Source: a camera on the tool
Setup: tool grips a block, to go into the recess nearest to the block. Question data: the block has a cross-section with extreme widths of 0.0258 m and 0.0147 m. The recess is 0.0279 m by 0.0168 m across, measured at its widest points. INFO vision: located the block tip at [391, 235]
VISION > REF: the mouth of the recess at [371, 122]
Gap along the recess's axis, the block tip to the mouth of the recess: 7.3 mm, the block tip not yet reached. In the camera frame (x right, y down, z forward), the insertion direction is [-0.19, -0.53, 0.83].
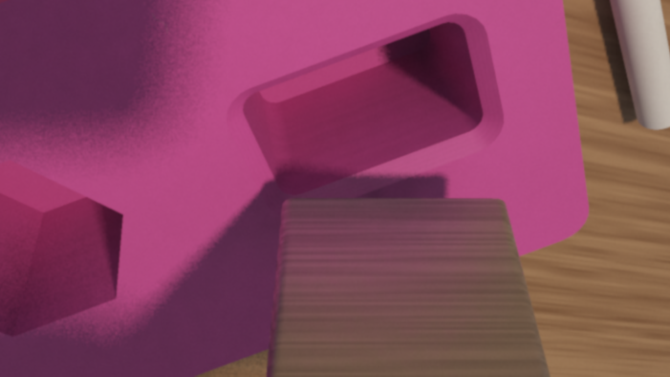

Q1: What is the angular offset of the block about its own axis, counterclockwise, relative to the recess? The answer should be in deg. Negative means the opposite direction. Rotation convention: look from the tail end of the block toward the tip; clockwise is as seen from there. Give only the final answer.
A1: -17
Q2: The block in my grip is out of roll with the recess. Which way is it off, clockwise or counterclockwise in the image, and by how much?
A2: Clockwise, by 17°.
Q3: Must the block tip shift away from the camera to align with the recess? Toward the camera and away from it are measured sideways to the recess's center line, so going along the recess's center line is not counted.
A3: no
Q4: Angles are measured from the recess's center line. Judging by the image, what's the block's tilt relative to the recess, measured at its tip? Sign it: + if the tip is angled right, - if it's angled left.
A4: 12°
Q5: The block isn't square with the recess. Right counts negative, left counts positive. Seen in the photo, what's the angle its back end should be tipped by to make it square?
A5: -12°
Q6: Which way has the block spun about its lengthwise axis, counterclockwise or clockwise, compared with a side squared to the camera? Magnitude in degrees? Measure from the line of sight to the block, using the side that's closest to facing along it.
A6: 5° clockwise
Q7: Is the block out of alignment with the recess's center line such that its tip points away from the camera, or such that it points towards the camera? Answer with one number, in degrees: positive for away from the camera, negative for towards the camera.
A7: -1
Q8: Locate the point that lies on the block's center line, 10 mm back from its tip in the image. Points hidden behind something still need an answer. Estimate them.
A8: [396, 305]
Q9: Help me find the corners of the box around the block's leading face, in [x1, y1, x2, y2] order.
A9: [290, 198, 497, 269]
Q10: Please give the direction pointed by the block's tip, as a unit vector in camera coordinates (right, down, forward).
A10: [0.00, -0.61, 0.79]
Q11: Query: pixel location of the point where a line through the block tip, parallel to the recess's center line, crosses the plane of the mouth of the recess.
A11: [376, 196]
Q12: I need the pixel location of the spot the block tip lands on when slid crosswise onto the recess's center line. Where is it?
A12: [387, 158]
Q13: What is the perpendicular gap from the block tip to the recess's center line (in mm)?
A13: 11.9
